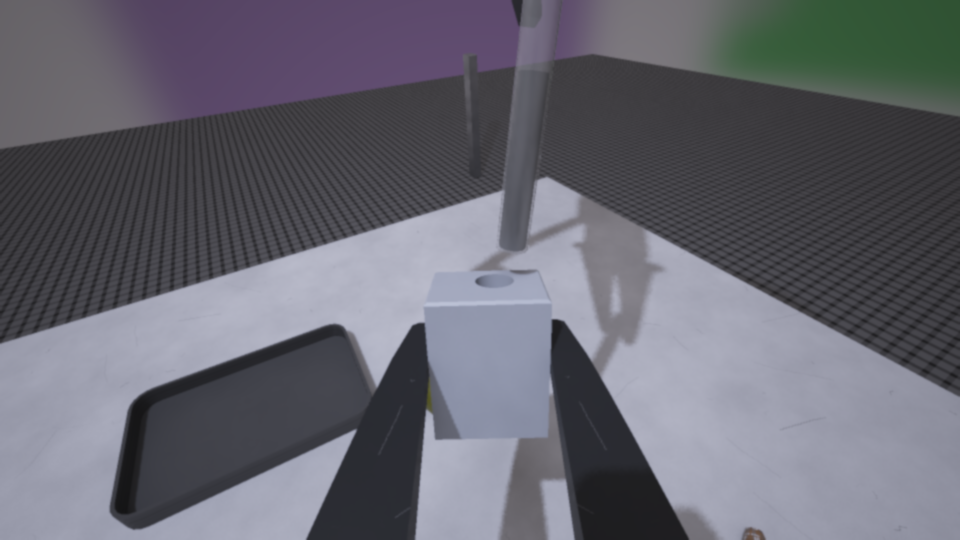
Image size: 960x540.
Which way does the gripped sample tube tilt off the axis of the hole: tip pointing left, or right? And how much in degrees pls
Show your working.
Tip at (511, 249)
50 mm back along its center line: (530, 98)
If it were straight, that would be at (510, 97)
The difference has a component of 19.7 px right
At about 3.19 px/mm, that's 19.7 / 3.19 = 6.2 mm
Its rear end leans asin(6.2 / 50) = 7° that way, so its tip points left
So: left, 7 deg

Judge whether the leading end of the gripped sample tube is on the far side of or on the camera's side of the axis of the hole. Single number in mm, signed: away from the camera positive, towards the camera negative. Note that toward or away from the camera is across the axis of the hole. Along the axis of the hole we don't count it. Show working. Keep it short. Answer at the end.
Tip at (511, 249), hole at (494, 280)
Gap along the axis ≈ 10.9 mm
Pushed straight in, it lands at (511, 278)
Its miss has a component of 2.2 px away from the camera
Scale that way ≈ 0.97 px/mm
Offset = 2.2 / 0.97 = 2.3 mm
So: 2.3

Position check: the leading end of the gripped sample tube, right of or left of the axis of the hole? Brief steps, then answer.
Tip at (511, 249), hole at (494, 280)
Gap along the axis ≈ 10.9 mm
Pushed straight in, it lands at (511, 278)
Its miss has a component of 17.5 px right
Scale that way ≈ 2.75 px/mm
Offset = 17.5 / 2.75 = 6.4 mm
So: right

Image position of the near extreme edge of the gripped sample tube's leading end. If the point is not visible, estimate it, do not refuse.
(512, 254)

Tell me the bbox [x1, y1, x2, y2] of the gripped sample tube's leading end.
[497, 245, 526, 254]

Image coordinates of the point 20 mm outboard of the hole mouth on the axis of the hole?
(493, 226)
